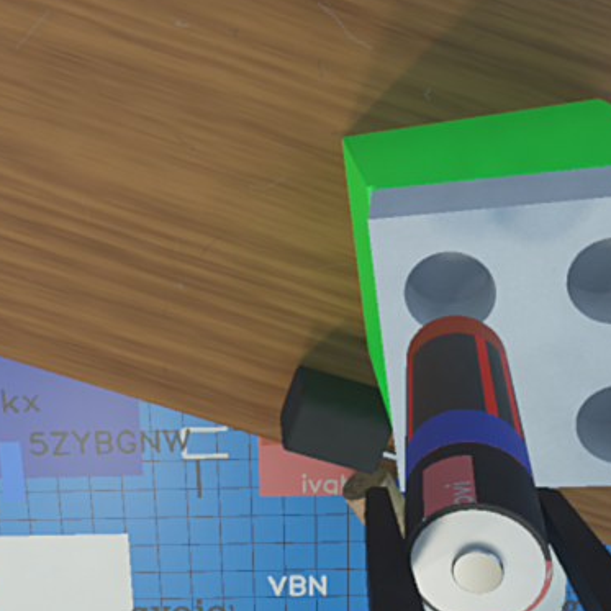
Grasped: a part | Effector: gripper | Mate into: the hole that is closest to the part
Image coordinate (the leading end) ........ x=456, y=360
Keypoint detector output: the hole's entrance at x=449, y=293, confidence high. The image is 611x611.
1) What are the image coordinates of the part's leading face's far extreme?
x=461, y=404
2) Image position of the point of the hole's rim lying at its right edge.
x=496, y=289
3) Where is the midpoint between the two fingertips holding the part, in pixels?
x=458, y=495
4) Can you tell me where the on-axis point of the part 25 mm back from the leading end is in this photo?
x=461, y=417
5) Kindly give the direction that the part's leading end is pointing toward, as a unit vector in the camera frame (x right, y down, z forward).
[0.20, -0.28, 0.94]
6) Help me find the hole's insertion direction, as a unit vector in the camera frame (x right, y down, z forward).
[0.19, -0.30, 0.94]
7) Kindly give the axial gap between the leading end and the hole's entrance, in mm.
37
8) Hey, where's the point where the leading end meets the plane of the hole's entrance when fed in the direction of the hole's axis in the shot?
x=448, y=294
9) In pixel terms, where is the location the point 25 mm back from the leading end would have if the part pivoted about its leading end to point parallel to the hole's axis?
x=462, y=419
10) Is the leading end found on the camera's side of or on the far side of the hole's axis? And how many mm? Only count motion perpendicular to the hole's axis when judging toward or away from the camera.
0 mm
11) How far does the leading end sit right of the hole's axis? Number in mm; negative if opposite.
0
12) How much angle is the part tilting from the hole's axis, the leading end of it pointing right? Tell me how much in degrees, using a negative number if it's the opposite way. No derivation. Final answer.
0.2
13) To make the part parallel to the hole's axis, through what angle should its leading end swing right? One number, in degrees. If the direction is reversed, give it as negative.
-0.2
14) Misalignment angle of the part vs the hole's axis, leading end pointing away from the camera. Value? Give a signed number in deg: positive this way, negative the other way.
1.0
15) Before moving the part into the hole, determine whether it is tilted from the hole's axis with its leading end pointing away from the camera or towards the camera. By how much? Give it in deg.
1.0° away
